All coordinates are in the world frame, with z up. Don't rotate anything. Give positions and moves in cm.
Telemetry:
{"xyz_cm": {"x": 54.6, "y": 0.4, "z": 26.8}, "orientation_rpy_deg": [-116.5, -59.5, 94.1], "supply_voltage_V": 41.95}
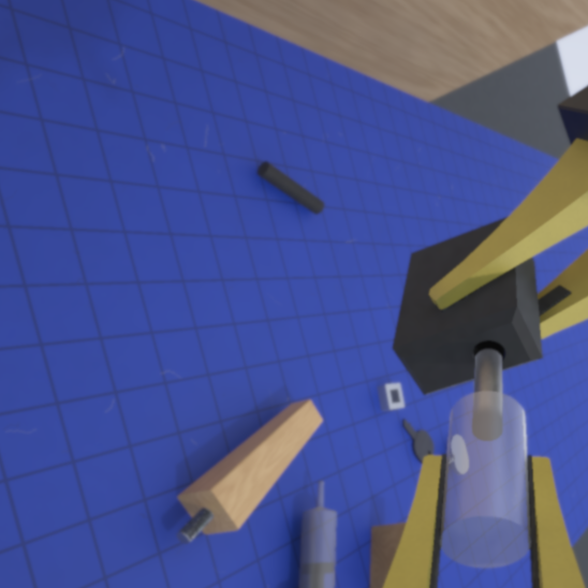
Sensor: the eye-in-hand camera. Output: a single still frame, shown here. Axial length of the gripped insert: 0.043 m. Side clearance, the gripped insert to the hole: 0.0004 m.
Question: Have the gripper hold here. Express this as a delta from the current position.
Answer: {"x": 0.0, "y": 0.0, "z": 0.0}
